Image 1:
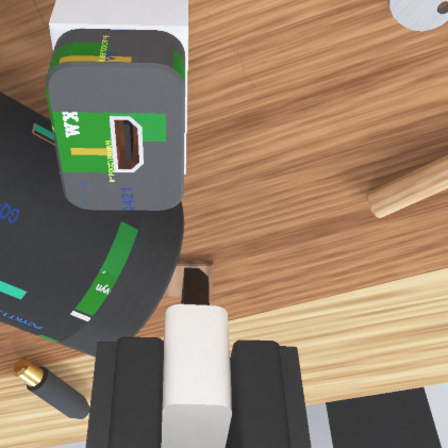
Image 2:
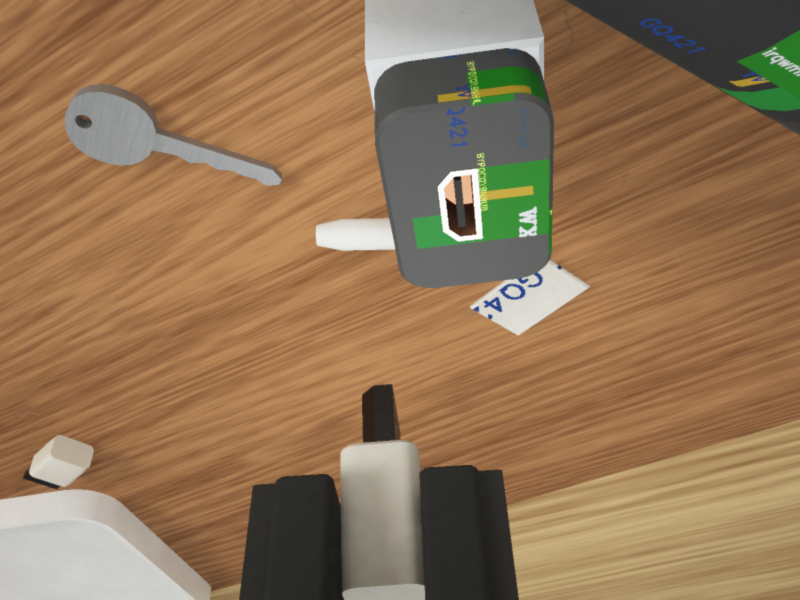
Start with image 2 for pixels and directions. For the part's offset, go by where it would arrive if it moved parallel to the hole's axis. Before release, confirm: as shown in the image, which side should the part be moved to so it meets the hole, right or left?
Right

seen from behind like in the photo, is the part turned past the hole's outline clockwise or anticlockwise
clockwise

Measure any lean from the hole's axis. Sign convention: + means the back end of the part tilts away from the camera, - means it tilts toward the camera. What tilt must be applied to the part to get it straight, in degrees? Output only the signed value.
-5

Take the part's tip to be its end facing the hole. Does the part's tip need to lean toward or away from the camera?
It needs to lean away from the camera.
